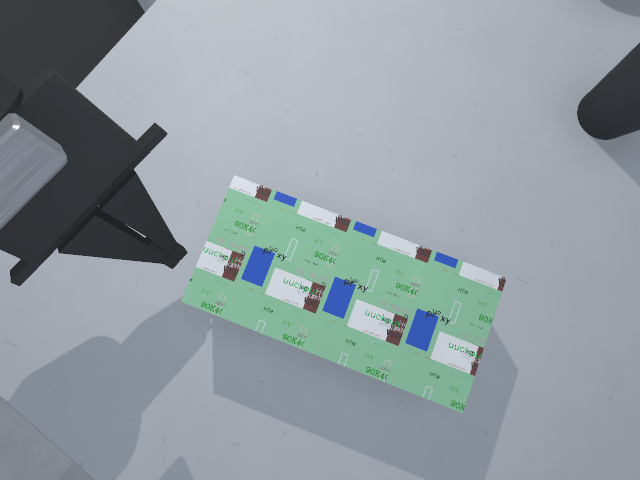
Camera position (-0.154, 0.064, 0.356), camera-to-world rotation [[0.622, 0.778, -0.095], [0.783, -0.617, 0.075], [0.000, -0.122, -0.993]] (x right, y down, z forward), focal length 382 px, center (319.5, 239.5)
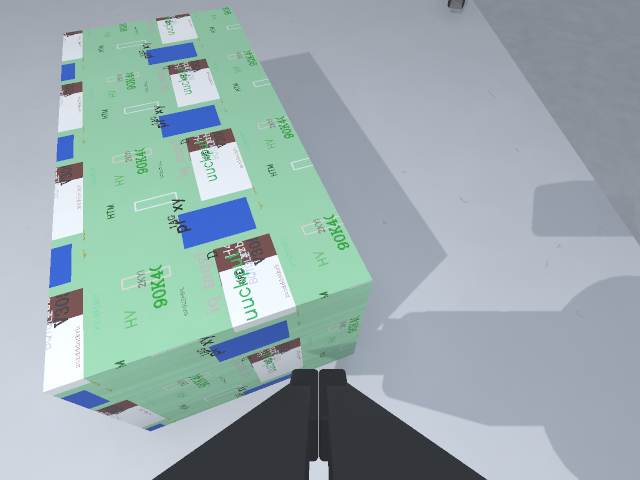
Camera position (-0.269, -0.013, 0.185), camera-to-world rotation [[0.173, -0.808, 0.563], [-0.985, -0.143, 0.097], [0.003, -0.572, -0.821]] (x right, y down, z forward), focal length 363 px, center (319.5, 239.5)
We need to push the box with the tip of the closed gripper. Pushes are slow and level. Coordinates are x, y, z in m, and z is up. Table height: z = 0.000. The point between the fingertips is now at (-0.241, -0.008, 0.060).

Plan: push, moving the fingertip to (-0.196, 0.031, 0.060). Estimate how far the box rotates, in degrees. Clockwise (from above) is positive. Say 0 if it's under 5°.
0

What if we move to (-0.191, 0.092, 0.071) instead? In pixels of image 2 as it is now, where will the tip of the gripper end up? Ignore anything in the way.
(97, 207)

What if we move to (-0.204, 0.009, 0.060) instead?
(290, 280)

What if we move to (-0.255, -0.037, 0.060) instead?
(404, 452)

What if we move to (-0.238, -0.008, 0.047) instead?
(319, 387)
